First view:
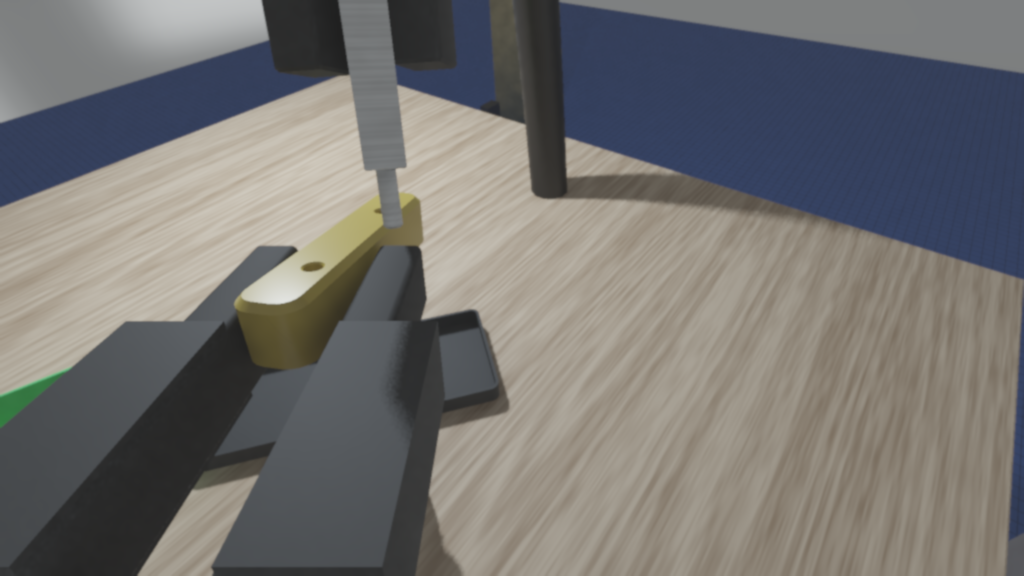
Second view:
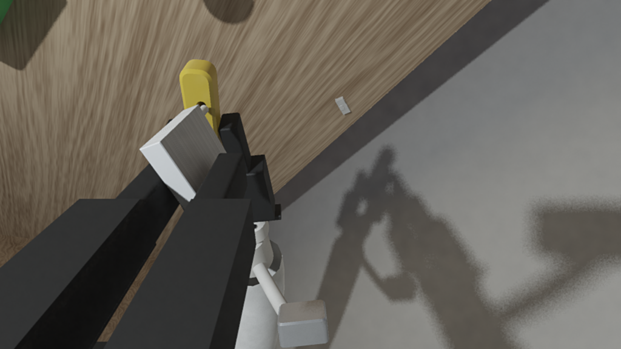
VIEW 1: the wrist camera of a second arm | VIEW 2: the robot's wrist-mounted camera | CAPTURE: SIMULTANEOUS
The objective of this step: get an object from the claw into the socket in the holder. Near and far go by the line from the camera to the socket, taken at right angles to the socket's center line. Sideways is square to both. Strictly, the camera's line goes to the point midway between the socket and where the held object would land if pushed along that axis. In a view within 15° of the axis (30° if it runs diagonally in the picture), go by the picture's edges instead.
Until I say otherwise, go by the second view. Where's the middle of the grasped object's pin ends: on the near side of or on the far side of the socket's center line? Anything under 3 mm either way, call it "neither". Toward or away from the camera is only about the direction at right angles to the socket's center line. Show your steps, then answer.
The second view: leading end at [222, 139], socket at [205, 136]
The first view: leading end at [390, 212], socket at [352, 235]
Let g be the gap along the axis, d the offset away from the second view's camera, and s the offset to the right in the second view
s ≈ 11.0 mm
In the second view it looks -1.5 mm out along the axis: 0.58 g + 0.82 d - 0.04 s = -1.5
In the first view it looks 5.3 mm out along the axis: 0.93 g - 0.24 d - 0.28 s = 5.3
Solving: g = 7.3 mm, d = -6.5 mm
Final answer: Near side
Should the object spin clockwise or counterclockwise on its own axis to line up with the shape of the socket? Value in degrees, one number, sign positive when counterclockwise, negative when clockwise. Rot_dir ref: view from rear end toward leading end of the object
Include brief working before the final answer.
Across its leading end, its midline runs from [202, 105] to [240, 170]
Matched to the socket, that would run from [221, 103] to [224, 172]
So it's rolled about 27° counterclockwise
Final answer: -27
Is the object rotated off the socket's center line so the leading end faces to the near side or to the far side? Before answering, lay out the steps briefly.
If it were straight, the object would be seen about 35° from end-on
It's seen about 29° from end-on
Its rear end leans 35 - 29 = 6° to the near side, so its leading end points to the far side
Final answer: Far side
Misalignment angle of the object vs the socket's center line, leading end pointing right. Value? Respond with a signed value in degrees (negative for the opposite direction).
8
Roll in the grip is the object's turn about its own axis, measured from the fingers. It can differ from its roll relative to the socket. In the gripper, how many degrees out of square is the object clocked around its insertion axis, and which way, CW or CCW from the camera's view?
21° CCW
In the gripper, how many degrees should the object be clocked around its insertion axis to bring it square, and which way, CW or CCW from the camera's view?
21° CW
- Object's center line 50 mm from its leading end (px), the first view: [365, 30]
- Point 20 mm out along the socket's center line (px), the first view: [341, 171]
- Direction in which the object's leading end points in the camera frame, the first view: [0.05, 0.94, 0.33]
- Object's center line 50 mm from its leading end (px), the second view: [198, 179]
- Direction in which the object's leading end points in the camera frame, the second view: [-0.01, -0.51, 0.86]
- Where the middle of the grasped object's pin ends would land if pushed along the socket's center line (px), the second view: [224, 133]
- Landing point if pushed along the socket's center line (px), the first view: [393, 235]
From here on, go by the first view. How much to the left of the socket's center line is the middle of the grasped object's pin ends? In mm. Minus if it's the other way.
-12.3
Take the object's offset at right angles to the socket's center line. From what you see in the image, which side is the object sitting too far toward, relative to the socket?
The right
